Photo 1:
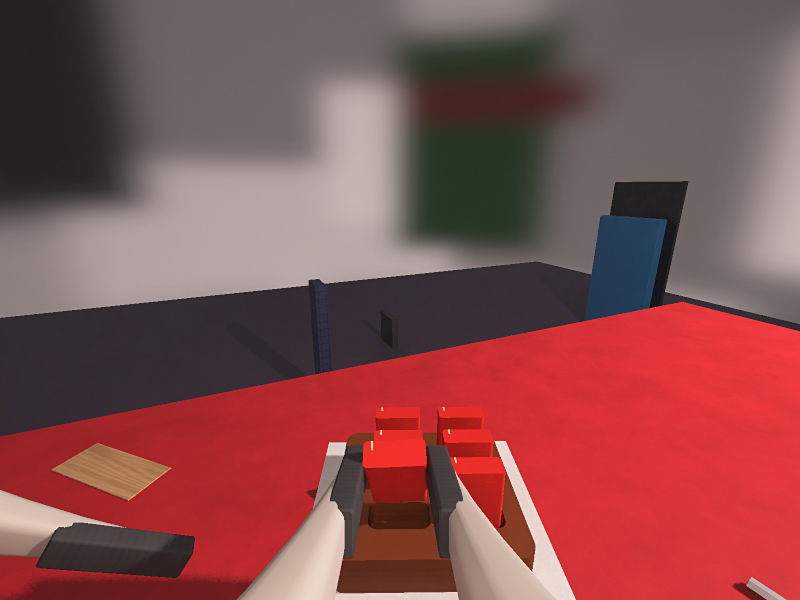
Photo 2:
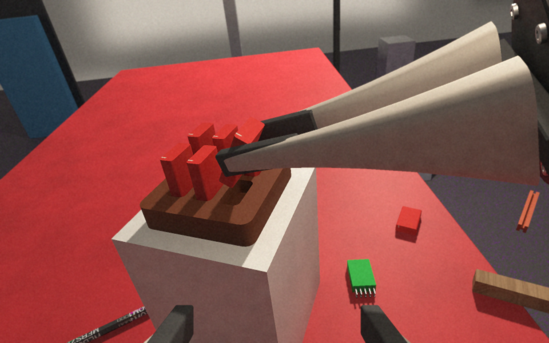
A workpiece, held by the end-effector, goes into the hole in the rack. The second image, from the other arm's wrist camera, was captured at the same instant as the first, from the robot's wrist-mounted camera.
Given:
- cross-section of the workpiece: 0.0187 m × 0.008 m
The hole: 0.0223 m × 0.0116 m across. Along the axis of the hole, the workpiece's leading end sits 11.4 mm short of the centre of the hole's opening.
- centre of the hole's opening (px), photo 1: [399, 515]
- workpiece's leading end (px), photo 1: [399, 489]
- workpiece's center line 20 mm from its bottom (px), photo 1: [396, 467]
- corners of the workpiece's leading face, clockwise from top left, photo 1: [373, 478], [425, 476], [427, 500], [373, 502]
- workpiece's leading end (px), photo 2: [233, 173]
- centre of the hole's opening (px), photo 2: [236, 191]
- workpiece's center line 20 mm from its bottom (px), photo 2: [243, 146]
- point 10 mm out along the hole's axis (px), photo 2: [233, 176]
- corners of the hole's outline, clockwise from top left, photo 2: [235, 179], [254, 181], [237, 206], [217, 203]
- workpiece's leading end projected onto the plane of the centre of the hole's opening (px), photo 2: [236, 191]
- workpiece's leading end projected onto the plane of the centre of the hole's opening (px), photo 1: [399, 515]
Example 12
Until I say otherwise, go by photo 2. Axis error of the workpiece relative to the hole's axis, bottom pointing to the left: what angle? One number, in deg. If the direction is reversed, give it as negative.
21.6
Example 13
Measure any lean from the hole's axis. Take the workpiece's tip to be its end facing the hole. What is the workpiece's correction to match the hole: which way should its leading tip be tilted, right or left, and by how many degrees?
Right, 21.6 degrees
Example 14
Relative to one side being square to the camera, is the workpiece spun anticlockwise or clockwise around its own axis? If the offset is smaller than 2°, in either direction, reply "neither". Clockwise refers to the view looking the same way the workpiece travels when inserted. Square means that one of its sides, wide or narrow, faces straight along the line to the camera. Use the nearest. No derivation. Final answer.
clockwise
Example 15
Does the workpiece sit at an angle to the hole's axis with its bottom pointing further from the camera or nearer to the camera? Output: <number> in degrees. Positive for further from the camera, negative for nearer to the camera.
18.5
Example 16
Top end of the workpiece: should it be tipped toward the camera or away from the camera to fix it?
away
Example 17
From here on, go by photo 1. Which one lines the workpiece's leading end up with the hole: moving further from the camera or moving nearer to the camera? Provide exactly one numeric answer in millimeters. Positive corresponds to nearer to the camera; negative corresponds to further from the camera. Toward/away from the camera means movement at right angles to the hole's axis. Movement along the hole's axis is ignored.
0.1
